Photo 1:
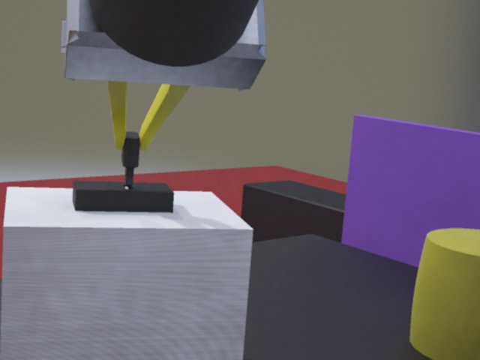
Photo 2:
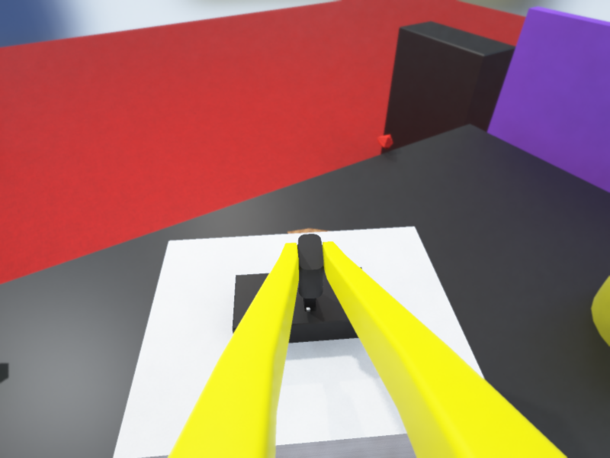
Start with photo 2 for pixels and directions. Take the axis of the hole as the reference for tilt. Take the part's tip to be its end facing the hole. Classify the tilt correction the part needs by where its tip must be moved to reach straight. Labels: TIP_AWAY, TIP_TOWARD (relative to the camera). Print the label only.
TIP_TOWARD
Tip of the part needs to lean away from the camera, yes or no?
No
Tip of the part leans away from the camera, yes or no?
Yes
